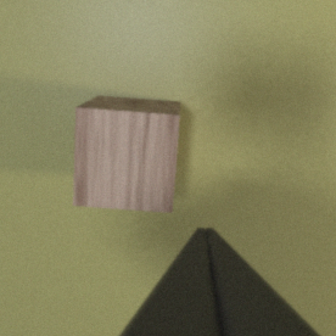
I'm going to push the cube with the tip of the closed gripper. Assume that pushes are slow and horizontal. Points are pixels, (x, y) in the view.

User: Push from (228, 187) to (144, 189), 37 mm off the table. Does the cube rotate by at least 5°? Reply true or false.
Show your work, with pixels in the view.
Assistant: In the view, it goes mostly left.
The center of mass is at (131, 148). Projected to the push's height, it's at (128, 155).
The push's line passes below the center of mass.
Pushing left, below the center of mass, turns it clockwise.
Answer: true
